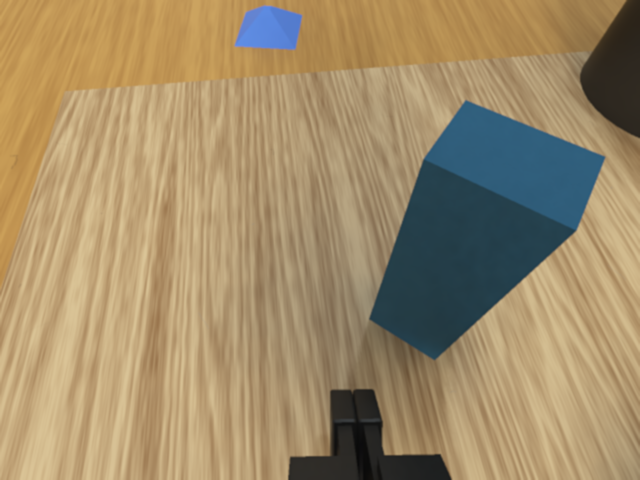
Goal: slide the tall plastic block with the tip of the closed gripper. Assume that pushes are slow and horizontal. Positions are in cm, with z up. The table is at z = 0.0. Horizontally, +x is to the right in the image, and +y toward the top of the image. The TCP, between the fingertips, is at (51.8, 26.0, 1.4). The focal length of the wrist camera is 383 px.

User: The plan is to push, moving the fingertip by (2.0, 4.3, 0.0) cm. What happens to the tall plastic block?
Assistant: It slides, and turns clockwise by about 30° (seen from above).

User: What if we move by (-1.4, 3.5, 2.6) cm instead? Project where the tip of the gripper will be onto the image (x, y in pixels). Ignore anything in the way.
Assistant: (305, 282)

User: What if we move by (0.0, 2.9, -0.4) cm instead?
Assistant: (347, 334)
